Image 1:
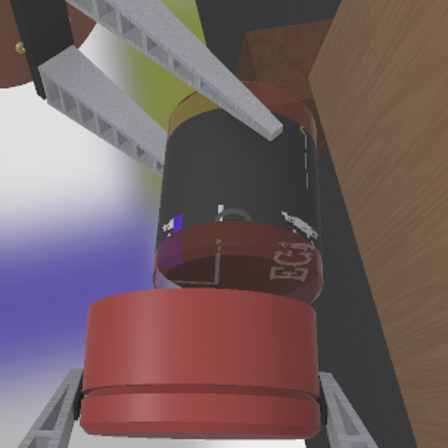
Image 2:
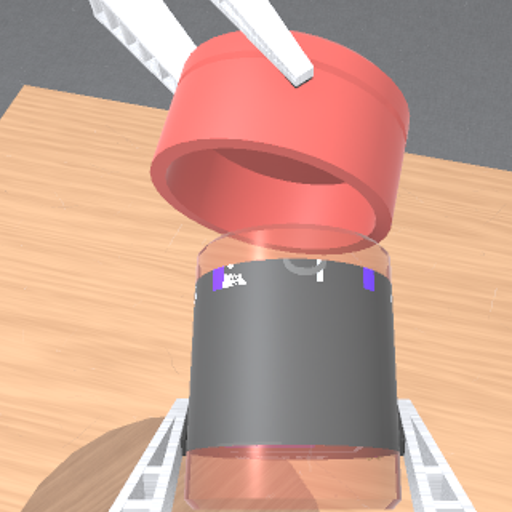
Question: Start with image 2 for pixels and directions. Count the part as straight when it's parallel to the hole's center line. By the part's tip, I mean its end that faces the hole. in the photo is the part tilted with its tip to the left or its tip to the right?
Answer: left

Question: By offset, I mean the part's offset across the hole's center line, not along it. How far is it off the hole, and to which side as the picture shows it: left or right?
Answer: 8.7 mm to the right

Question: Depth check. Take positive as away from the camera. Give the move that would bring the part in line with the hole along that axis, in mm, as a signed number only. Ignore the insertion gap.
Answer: -8.9

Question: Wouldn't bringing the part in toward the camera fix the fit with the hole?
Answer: Yes

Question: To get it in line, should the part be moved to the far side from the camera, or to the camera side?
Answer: To the camera side, 8.9 mm.
